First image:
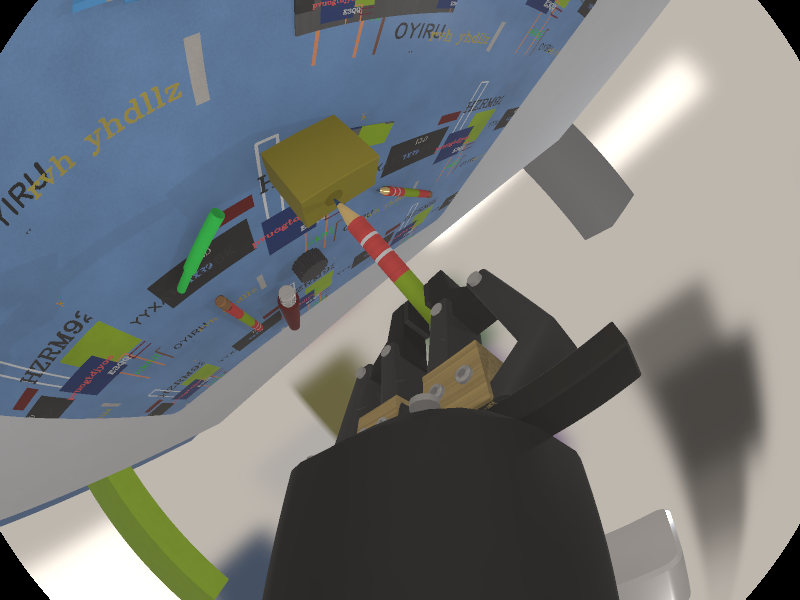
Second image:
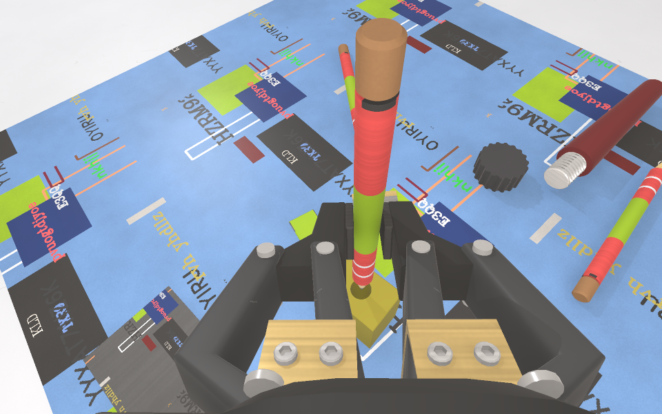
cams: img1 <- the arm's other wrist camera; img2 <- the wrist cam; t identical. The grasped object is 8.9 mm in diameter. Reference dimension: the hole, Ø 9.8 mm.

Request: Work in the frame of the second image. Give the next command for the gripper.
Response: It's lined up and straight, so push it straight in.
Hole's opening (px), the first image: x=334, y=198
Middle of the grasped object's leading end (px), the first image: x=334, y=199
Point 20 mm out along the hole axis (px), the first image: x=361, y=229
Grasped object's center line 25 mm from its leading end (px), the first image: x=369, y=238
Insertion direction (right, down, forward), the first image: [-0.65, -0.75, 0.09]
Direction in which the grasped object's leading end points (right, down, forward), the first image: [-0.65, -0.76, 0.08]
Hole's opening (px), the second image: x=360, y=289
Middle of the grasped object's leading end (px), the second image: x=361, y=288
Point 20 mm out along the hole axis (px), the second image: x=361, y=272
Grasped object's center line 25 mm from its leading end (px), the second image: x=363, y=267
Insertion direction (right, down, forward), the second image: [0.05, 0.53, 0.84]
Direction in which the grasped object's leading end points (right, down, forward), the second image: [0.04, 0.54, 0.84]
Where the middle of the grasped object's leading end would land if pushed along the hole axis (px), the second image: x=361, y=288
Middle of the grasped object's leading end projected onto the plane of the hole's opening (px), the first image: x=333, y=198

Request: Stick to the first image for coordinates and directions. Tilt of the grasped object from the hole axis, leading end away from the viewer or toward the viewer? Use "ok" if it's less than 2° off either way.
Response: ok
